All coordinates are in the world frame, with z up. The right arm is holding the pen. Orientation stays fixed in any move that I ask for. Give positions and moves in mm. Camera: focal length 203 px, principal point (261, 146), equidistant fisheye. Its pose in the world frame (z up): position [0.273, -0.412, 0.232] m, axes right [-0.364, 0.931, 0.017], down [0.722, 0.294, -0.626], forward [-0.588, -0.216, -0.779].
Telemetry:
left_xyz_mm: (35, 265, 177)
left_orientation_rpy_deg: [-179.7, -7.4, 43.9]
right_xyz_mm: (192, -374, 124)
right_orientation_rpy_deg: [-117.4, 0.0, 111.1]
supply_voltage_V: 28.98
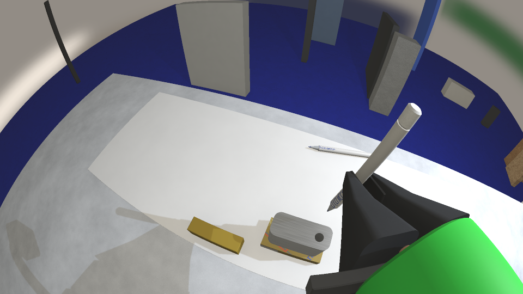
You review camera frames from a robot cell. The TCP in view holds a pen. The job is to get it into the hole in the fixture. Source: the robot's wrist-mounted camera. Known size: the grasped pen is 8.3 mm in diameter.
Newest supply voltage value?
28.98 V

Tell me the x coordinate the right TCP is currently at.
192 mm

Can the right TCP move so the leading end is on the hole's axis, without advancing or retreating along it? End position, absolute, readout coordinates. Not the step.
(210, -371, 124)

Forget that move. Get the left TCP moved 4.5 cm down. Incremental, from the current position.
(0, 0, -45)
